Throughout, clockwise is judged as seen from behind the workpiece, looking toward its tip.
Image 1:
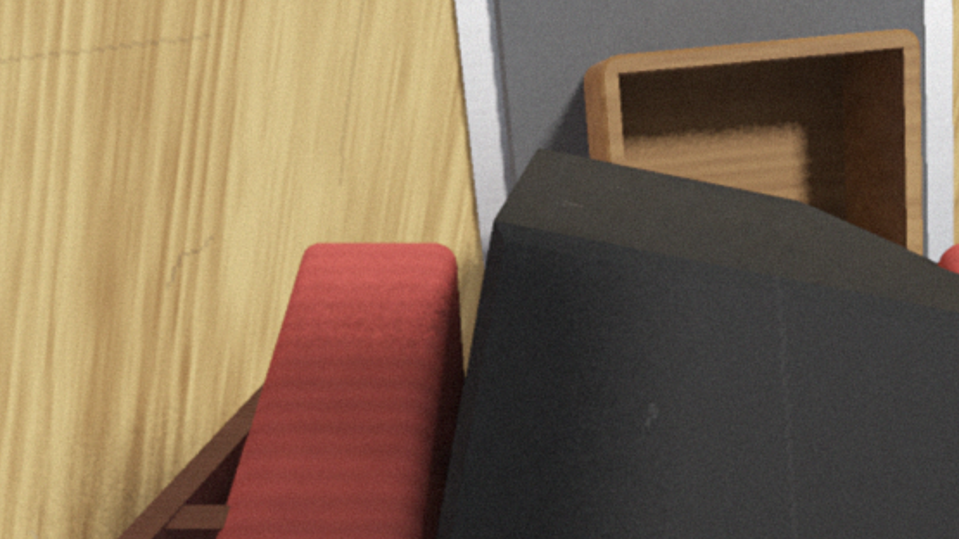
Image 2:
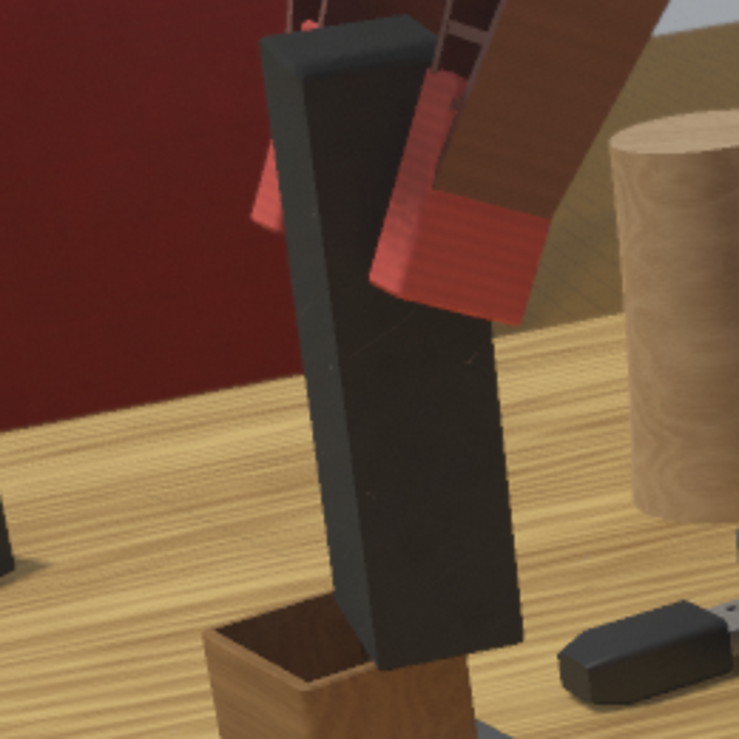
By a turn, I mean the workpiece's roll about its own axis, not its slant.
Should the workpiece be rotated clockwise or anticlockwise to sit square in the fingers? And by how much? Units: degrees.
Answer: Anticlockwise, 11 degrees
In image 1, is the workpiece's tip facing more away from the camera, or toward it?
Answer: Away
